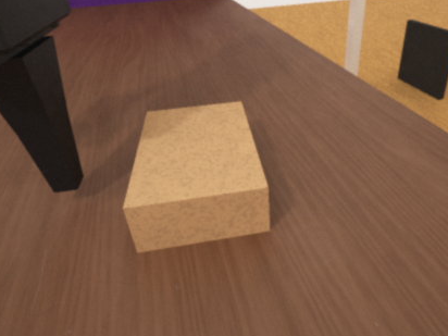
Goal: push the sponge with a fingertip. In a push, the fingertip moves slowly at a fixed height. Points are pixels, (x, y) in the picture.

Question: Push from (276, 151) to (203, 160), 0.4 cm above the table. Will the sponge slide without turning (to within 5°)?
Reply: No.
